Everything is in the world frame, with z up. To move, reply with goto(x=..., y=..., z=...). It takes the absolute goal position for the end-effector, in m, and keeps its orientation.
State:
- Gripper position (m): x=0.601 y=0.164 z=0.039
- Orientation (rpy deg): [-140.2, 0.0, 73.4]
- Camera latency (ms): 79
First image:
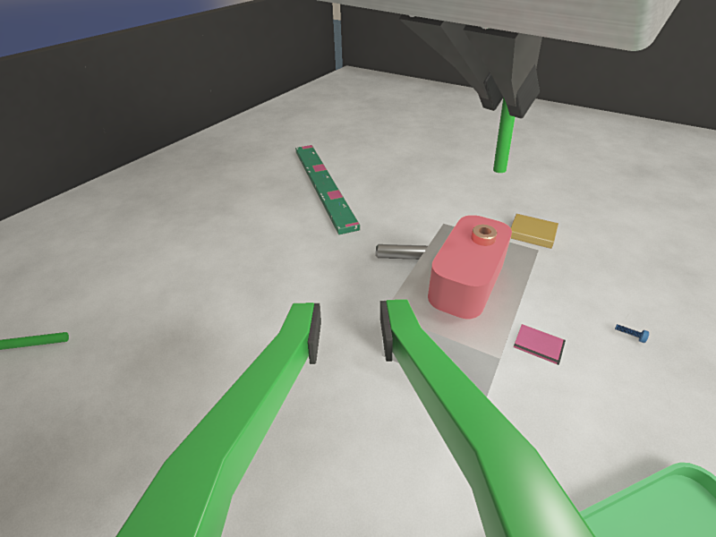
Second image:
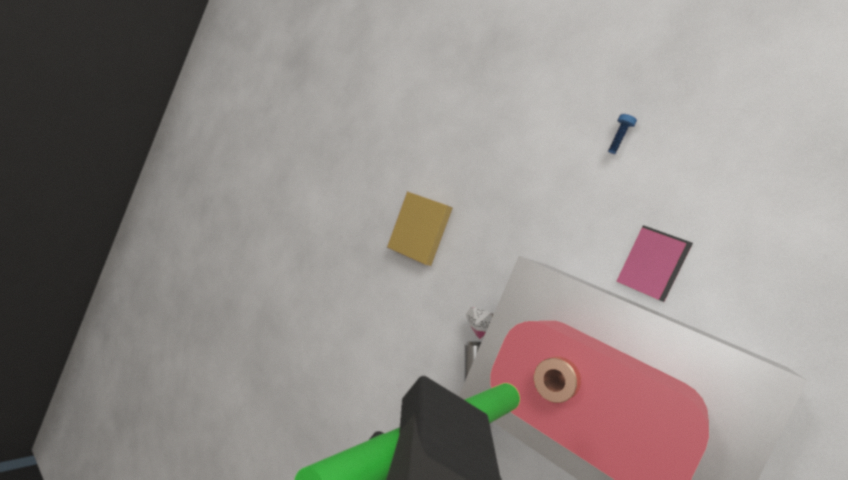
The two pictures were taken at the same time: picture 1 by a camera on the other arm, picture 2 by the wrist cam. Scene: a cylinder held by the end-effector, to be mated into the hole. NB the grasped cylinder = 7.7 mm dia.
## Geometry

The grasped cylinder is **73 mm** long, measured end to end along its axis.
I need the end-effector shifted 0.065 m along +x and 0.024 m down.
goto(x=0.666, y=0.164, z=0.015)
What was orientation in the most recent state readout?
[-140.2, 0.0, 73.4]
